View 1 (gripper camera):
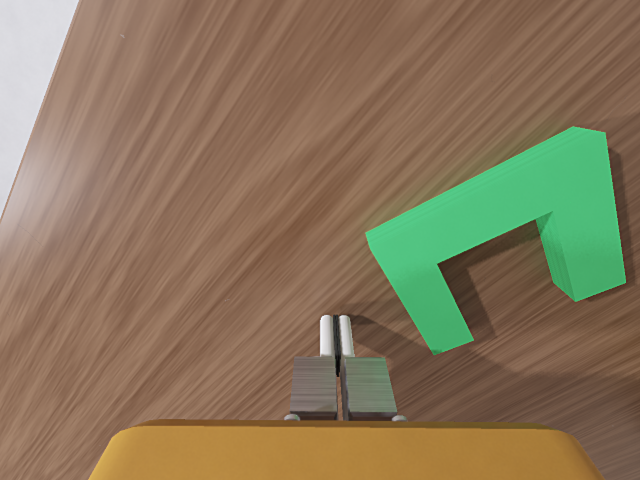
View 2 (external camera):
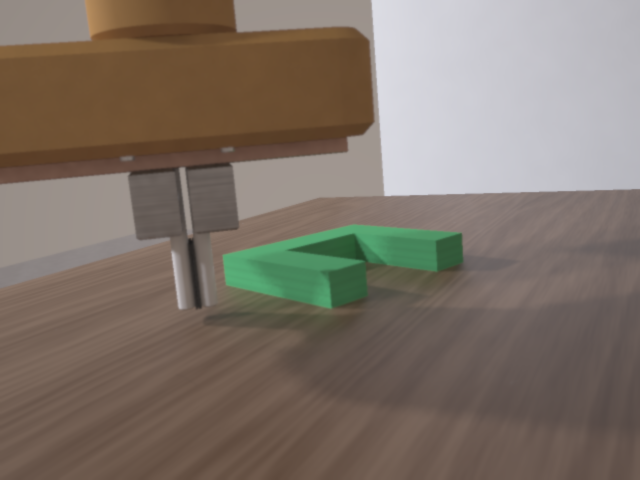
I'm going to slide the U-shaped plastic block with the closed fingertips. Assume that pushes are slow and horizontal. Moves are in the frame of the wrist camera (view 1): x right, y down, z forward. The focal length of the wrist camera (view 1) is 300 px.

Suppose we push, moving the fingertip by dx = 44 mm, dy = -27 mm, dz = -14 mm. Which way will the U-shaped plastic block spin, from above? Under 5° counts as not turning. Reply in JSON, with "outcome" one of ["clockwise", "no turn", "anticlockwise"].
{"outcome": "no turn"}

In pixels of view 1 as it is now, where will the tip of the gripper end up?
(429, 275)

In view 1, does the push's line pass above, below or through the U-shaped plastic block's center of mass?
Through it
